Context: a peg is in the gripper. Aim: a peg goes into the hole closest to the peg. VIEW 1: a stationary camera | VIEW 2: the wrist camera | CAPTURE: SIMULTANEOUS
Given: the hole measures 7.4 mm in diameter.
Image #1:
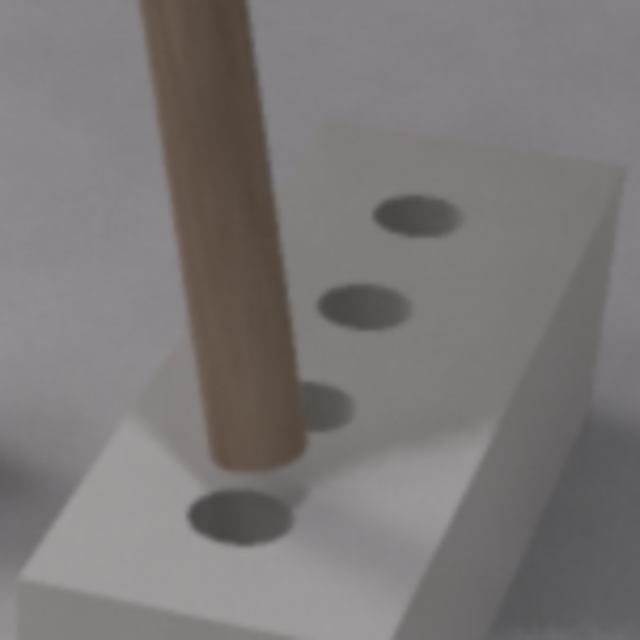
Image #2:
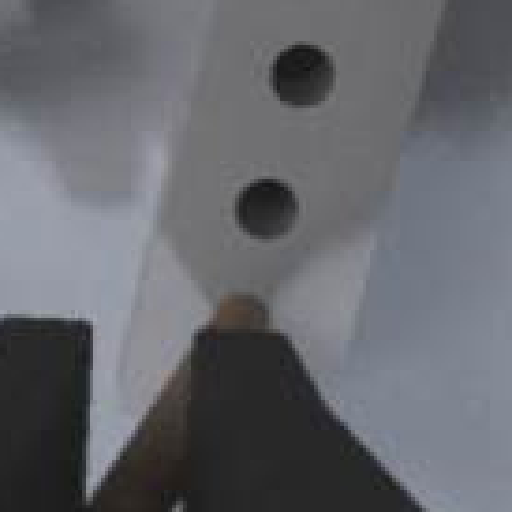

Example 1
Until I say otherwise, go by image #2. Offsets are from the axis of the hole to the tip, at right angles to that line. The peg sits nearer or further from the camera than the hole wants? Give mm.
Nearer, 3 mm.

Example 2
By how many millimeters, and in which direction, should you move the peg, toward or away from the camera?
3 mm away from the camera
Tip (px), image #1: [259, 448]
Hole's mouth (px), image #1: [240, 517]
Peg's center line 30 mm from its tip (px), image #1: [200, 52]
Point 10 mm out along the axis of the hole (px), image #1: [249, 394]
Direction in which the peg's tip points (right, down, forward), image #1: [0.24, 0.82, 0.52]
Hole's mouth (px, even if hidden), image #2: [233, 337]
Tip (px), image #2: [242, 321]
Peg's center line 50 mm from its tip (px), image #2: [158, 462]
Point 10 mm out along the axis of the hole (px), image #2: [236, 362]
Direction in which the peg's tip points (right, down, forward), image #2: [0.23, -0.28, 0.93]
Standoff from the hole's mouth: 4 mm
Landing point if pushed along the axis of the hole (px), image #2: [240, 312]
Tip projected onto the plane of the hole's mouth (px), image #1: [255, 494]

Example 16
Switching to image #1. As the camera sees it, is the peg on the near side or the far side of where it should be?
the far side

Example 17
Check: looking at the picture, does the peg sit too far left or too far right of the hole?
Too far right

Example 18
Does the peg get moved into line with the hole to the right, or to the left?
left
